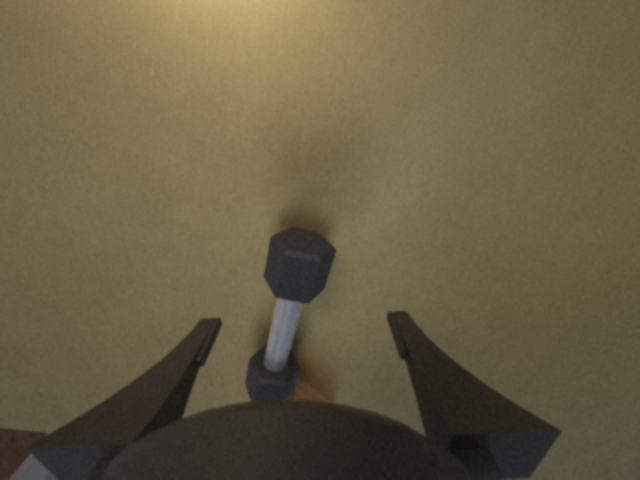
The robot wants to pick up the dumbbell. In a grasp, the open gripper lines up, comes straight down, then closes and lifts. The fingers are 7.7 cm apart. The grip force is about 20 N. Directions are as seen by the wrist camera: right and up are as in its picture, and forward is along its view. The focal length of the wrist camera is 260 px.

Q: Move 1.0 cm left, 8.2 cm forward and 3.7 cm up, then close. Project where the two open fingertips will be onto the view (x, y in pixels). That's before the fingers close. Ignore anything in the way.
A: [248, 240] and [346, 236]

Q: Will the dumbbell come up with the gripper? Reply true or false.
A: false
